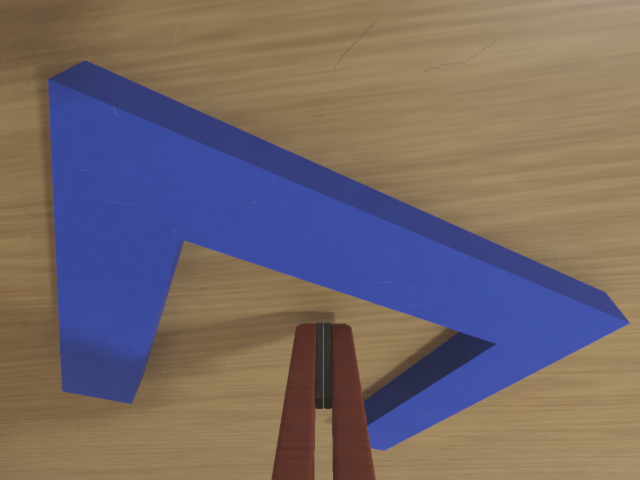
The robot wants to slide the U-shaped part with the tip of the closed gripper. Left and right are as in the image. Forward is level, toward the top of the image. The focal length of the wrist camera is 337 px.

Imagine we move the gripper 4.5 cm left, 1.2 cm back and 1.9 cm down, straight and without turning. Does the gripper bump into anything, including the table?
Yes

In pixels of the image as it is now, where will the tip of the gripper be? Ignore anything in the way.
(216, 305)
